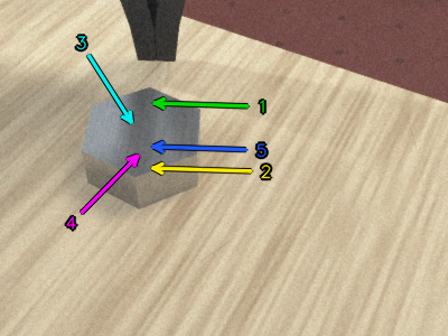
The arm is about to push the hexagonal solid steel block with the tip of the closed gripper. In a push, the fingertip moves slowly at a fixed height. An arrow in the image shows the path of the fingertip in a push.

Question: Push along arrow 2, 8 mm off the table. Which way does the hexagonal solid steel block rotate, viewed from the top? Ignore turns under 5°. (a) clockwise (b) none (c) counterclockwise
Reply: a
